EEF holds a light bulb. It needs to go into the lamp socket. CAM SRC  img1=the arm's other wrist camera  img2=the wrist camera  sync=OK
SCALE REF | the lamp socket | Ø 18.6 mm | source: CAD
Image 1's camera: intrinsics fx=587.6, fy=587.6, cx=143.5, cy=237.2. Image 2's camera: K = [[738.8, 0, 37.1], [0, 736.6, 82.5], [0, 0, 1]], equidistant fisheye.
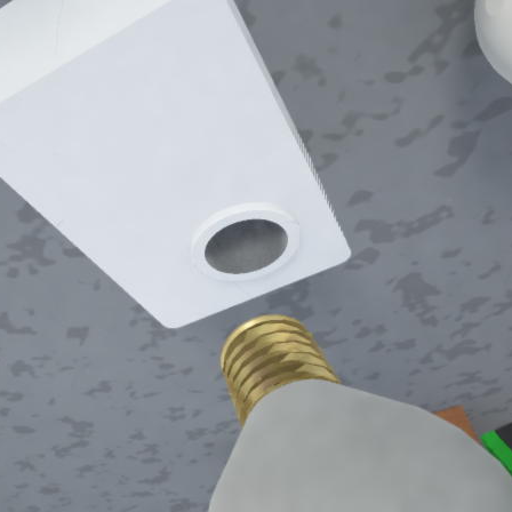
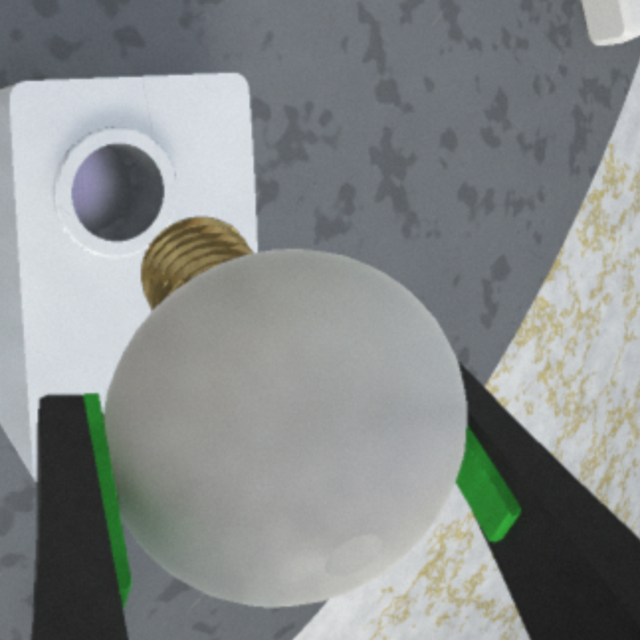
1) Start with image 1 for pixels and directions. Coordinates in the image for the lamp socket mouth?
[246, 247]

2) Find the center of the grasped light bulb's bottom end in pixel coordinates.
[265, 351]

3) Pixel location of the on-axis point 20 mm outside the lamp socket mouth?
[267, 324]

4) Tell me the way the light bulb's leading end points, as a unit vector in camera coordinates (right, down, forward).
[-0.12, -0.46, 0.88]

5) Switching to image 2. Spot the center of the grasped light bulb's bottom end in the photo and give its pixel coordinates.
[193, 265]

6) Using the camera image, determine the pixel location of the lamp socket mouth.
[119, 192]

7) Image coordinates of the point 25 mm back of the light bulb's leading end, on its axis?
[244, 356]

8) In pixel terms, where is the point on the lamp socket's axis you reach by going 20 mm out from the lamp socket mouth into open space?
[163, 199]

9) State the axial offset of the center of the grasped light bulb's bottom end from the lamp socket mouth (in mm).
30.4

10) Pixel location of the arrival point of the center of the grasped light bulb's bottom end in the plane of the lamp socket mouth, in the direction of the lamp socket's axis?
[119, 241]

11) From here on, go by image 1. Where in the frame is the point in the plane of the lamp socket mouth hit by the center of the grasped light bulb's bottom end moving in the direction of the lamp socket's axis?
[231, 224]

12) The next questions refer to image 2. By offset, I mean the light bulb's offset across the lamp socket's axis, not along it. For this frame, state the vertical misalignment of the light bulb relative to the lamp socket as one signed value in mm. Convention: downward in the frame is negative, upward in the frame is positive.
-8.8 mm

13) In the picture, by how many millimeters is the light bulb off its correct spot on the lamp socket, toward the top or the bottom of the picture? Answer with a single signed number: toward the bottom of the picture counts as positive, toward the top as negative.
+8.8 mm

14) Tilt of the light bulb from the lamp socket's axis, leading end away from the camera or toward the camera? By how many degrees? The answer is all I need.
6.0° away

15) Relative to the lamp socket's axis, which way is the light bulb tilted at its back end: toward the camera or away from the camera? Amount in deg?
6.0° toward

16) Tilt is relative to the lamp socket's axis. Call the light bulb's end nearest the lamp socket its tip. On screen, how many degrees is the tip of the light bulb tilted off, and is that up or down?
19.9°, up

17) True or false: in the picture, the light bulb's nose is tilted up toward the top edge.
True

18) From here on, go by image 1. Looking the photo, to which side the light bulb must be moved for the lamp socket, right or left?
Right
